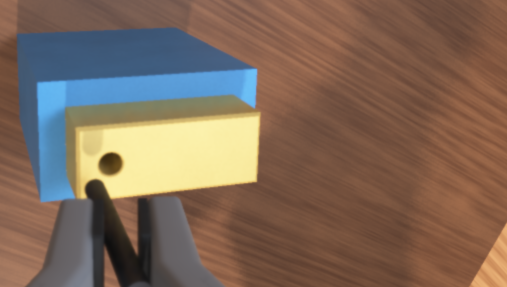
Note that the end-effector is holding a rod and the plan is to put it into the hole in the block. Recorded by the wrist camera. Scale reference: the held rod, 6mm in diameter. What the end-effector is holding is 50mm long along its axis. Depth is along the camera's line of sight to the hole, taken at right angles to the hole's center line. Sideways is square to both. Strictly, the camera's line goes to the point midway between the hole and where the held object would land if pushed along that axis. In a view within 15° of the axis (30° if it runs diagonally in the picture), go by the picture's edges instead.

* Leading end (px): (94, 188)
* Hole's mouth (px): (110, 164)
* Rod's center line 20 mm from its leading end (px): (109, 223)
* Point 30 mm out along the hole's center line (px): (137, 210)
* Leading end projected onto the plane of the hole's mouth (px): (90, 178)
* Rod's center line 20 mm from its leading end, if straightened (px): (110, 221)
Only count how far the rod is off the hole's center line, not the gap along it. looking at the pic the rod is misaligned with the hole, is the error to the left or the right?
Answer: to the left
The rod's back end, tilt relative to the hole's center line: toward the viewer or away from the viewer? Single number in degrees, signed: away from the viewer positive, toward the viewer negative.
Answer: 0
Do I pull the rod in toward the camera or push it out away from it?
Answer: Pull it in toward the camera, 0.9 mm.
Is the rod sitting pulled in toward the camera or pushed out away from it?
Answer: Pushed out away from the camera, 0.9 mm.
